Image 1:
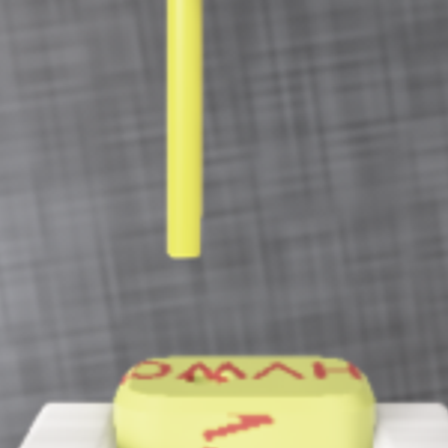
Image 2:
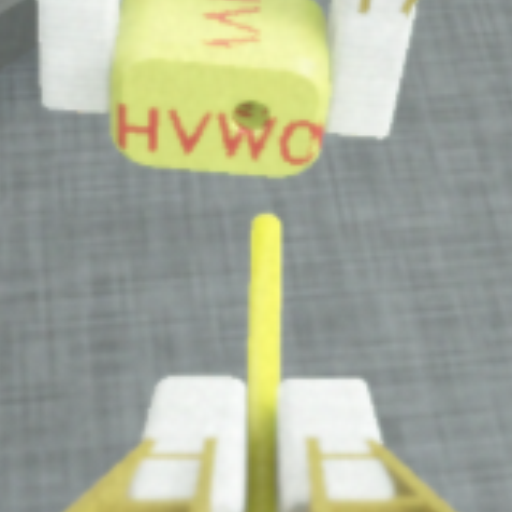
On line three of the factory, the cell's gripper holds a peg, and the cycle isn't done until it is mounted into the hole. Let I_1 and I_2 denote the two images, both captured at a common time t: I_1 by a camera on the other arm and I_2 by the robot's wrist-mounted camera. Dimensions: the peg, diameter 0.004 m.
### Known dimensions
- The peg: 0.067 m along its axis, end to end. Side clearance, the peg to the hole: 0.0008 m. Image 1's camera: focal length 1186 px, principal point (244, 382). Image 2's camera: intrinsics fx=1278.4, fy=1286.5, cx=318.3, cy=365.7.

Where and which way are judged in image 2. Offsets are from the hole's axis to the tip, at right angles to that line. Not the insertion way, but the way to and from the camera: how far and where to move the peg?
8 mm closer to the camera
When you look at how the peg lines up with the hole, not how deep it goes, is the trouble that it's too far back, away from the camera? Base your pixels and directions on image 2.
Yes
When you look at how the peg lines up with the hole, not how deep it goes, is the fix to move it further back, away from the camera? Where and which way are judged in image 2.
No
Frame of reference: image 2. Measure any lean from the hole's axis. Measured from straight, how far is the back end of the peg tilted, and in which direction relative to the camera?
4°, toward the camera
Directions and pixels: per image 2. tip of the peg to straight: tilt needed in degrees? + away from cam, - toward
-4°
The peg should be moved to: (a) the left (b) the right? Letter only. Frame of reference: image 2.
a
